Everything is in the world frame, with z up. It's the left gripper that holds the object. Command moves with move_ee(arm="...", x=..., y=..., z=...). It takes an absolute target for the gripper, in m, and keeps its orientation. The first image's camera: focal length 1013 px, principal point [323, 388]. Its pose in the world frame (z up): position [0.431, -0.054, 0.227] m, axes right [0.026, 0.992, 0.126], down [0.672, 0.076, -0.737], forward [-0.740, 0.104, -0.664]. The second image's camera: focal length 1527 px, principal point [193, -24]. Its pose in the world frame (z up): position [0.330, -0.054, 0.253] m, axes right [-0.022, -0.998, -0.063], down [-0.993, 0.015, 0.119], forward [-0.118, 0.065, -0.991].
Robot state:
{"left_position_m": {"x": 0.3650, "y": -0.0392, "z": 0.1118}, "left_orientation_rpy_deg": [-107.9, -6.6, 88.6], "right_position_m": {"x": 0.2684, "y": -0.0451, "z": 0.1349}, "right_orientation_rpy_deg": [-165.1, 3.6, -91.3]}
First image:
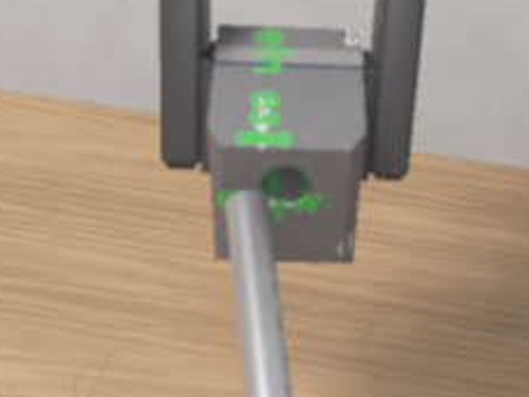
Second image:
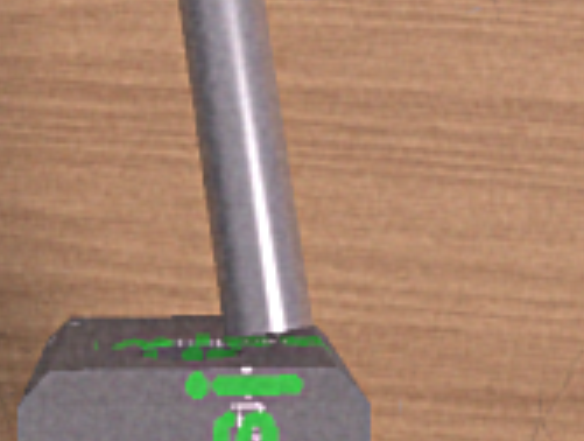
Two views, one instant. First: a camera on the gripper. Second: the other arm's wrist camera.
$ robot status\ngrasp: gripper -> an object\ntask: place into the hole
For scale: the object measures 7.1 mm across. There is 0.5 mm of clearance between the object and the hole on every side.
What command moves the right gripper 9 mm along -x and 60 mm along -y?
move_ee(arm="right", x=0.2594, y=-0.1051, z=0.1349)

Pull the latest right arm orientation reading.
[-165.1, 3.6, -91.3]
